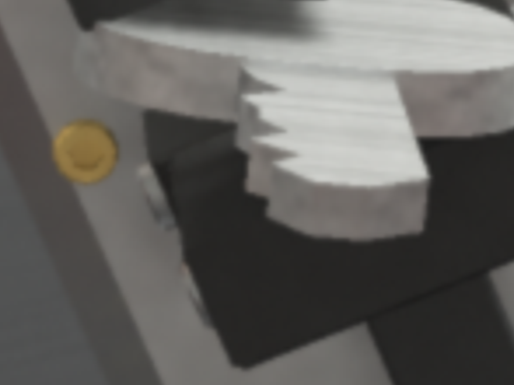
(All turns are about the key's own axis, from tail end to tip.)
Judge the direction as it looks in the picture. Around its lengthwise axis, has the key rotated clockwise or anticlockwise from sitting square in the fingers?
Clockwise

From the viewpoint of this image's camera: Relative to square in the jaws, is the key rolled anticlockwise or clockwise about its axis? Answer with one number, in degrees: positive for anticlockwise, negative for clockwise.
-28.8

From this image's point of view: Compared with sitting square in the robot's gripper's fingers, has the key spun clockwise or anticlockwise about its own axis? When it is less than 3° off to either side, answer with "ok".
Clockwise
